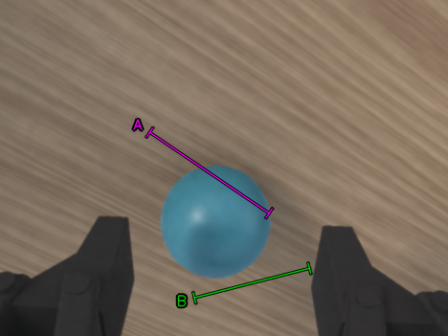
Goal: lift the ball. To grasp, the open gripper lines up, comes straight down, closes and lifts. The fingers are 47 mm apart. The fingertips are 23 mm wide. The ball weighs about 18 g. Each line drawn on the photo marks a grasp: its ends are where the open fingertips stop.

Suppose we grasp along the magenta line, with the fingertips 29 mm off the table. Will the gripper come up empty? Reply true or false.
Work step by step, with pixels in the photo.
Open fingertips: [149, 132] and [269, 213]
Way in: a finger hits the ball at [246, 247].
Answer: true
